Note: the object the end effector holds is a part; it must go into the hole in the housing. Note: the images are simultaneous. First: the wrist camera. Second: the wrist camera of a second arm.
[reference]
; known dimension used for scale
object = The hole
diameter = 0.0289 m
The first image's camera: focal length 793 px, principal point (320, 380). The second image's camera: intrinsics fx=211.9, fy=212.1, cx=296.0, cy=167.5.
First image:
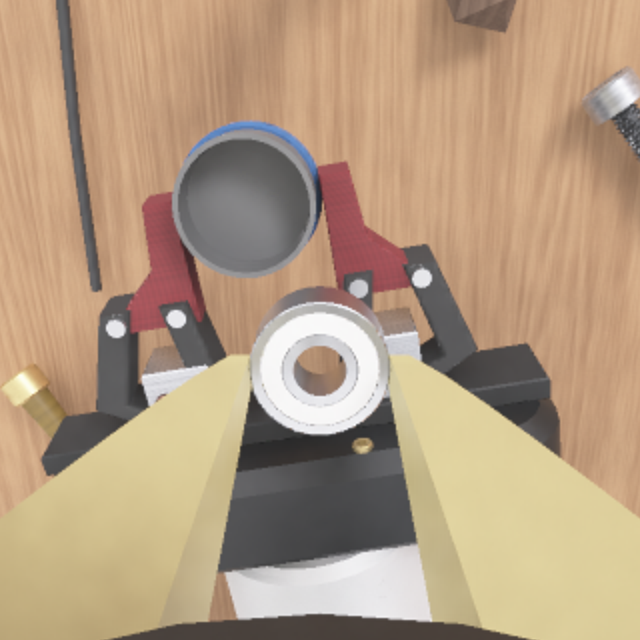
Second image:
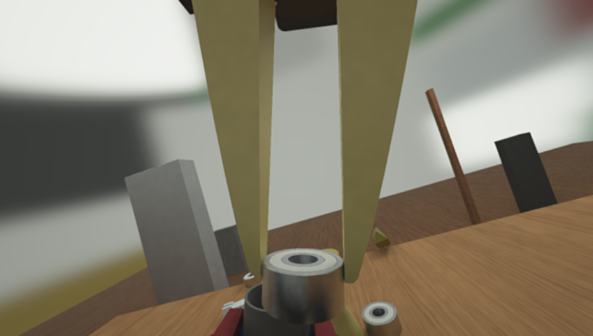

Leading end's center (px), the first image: (319, 350)
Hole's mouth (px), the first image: (244, 207)
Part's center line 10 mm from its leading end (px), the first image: (319, 365)
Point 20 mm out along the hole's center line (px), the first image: (234, 222)
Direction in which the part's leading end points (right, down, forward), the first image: [0.00, -0.35, 0.94]
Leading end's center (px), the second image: (303, 299)
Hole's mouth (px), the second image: (277, 293)
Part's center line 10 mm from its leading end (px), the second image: (303, 269)
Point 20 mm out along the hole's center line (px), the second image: (277, 251)
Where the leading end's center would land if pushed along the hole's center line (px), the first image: (319, 333)
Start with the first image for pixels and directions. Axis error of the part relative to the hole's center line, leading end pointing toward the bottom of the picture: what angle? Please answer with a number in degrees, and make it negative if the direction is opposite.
0
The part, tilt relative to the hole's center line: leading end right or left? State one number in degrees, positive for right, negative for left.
0
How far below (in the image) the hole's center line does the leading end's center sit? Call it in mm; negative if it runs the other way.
28.7
